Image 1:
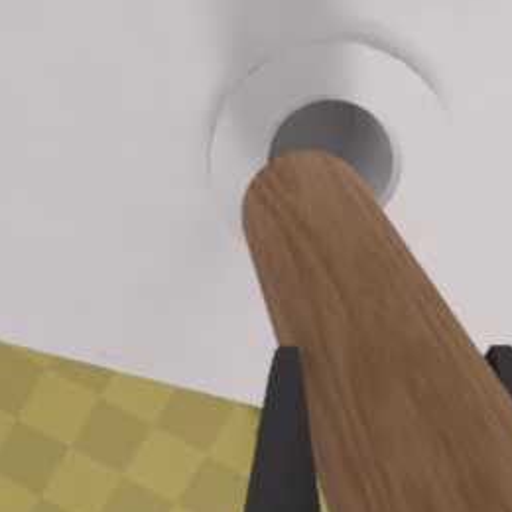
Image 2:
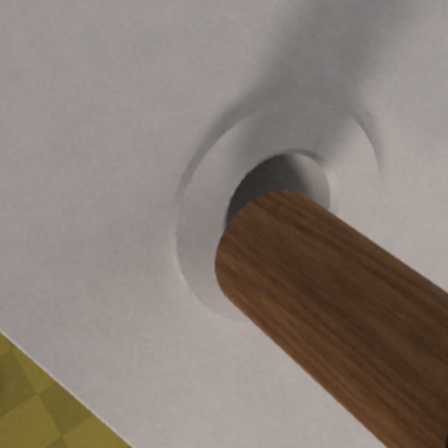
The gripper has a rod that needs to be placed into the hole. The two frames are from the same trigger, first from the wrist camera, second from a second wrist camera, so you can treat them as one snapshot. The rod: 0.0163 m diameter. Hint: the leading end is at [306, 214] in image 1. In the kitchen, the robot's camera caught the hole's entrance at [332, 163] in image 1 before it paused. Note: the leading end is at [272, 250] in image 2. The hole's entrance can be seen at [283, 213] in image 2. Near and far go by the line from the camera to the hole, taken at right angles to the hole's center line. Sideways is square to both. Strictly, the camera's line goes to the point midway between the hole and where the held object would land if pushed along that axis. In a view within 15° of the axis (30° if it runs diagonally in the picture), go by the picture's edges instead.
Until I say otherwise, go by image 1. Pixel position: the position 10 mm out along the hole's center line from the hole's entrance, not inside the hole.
[347, 186]
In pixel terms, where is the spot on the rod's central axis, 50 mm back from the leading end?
[402, 415]
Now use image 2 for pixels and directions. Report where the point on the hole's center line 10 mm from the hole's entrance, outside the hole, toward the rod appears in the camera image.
[324, 243]
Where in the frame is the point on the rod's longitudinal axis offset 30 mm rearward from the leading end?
[418, 368]
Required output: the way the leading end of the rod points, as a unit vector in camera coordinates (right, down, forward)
[-0.52, -0.27, 0.81]
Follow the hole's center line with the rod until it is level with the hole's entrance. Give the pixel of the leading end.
[242, 227]
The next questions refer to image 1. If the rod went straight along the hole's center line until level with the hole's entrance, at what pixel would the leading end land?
[296, 195]
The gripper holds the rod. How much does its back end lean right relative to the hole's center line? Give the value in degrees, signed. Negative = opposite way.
-0.2
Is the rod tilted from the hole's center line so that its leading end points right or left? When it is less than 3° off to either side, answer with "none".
none
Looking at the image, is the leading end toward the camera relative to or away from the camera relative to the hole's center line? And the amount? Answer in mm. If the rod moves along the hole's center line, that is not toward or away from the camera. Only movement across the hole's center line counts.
Away, 1.5 mm
